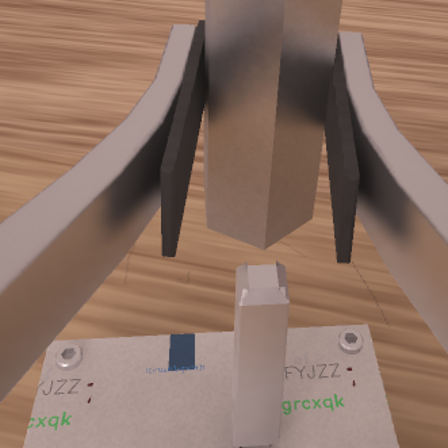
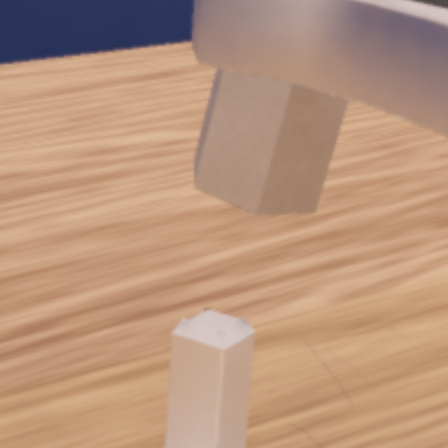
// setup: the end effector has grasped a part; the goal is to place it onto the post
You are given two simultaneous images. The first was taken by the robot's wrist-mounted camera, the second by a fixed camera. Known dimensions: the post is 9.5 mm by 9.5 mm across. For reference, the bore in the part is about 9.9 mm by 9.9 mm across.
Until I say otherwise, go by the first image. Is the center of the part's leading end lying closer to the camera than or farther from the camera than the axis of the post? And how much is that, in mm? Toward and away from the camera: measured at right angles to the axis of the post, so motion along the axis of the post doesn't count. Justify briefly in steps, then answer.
The first image: leading end at (256, 199), post at (262, 276)
The second image: leading end at (252, 187), post at (214, 319)
Let g be the gap along the axis, d the offset away from the first image's camera, and s the offset to the right in the first image
s ≈ -1.8 mm
In the first image it looks 11.7 mm out along the axis: 0.71 g + 0.71 d + 0.01 s = 11.7
In the second image it looks 3.9 mm across the axis (right is positive): -0.81 d + 0.59 s = 3.9
Solving: g = 22.6 mm, d = -6.1 mm
So: closer, 6.1 mm
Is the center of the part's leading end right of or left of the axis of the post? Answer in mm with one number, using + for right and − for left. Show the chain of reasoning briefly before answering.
Leading end at (256, 199), post at (262, 276)
Gap along the axis ≈ 22.7 mm
Pushed straight on, it lands at (251, 302)
Its miss has a component of 9.7 px left
Scale that way ≈ 5.46 px/mm
Offset = 9.7 / 5.46 = 1.8 mm
So: -1.8
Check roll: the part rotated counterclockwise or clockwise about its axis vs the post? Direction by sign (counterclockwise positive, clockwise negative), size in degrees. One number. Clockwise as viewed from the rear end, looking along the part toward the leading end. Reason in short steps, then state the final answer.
Across its leading end, its midline runs from (206, 181) to (308, 218)
Matched to the post, that would run from (200, 201) to (311, 197)
So it's rolled about 26° clockwise
So: -26
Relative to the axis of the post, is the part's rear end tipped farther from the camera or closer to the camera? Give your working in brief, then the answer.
If it were straight, the part would be seen about 50° from end-on
It's seen about 39° from end-on
Its rear end leans 50 - 39 = 11° closer to the camera, so its leading end points farther from the camera
So: closer
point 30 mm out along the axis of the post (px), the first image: (270, 141)
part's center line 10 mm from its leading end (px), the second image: (270, 122)
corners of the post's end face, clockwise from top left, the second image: (178, 319), (206, 305), (250, 318), (223, 334)
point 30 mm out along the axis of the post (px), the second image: (229, 126)
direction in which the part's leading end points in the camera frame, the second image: [-0.19, 0.89, 0.42]
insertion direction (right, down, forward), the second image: [-0.03, 0.95, 0.31]
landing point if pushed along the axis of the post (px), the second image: (240, 334)
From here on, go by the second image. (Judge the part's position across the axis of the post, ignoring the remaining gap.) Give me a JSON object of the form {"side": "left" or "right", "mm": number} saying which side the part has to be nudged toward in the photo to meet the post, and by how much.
{"side": "left", "mm": 4.0}
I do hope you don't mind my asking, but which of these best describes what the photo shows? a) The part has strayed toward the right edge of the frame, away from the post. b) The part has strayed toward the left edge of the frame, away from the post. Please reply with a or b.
a
